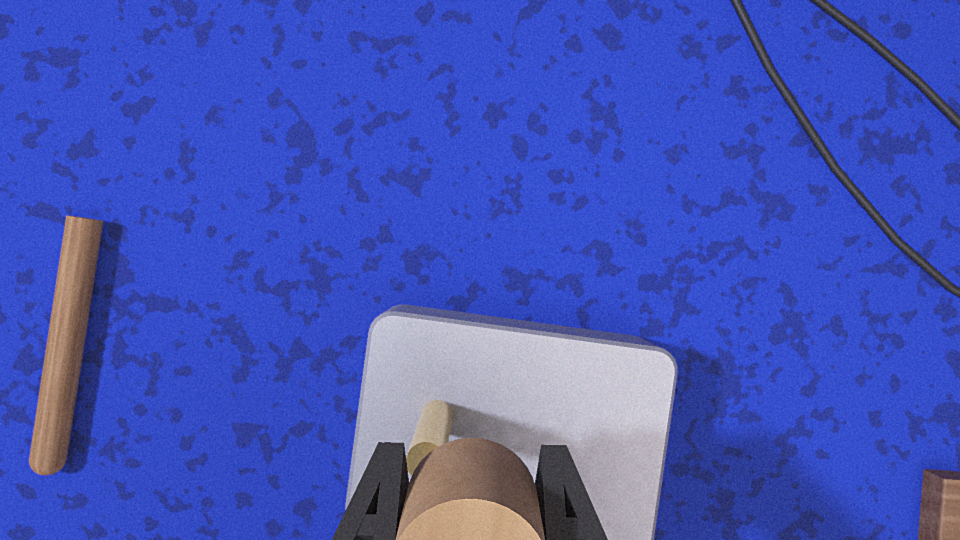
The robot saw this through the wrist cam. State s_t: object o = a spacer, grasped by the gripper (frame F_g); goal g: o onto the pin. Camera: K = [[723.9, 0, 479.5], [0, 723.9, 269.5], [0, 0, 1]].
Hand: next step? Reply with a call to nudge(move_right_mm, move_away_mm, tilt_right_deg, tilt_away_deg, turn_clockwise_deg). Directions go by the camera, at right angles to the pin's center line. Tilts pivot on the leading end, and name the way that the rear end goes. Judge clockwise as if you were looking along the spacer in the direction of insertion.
nudge(-8.3, -1.1, 0, -6, 0)
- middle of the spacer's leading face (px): (471, 499)
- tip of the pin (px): (425, 461)
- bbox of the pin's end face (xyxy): [405, 441, 445, 481]
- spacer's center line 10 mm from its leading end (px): (471, 531)
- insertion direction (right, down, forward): [-0.01, -0.02, 1.00]
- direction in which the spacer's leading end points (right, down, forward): [0.00, -0.13, 0.99]
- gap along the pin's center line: 13.0 mm
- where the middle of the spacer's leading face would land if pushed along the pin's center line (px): (472, 474)
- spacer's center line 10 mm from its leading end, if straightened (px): (471, 523)
